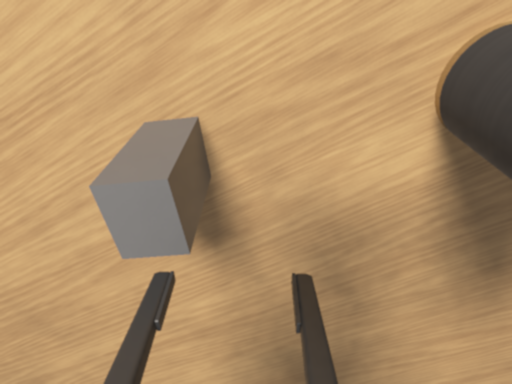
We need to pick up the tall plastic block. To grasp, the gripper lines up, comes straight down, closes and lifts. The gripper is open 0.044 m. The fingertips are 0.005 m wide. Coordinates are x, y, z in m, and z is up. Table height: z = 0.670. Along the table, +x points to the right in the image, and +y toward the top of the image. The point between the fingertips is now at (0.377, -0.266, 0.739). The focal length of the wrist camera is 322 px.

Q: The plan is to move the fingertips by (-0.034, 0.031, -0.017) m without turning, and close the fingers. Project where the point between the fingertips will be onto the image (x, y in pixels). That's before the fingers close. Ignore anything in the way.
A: (142, 183)

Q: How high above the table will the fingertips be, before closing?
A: 0.053 m

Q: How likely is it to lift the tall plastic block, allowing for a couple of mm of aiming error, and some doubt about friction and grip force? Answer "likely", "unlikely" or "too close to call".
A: likely

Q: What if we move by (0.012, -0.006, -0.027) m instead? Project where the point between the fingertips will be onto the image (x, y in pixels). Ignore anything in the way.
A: (265, 241)

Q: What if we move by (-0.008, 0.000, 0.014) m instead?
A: (207, 307)
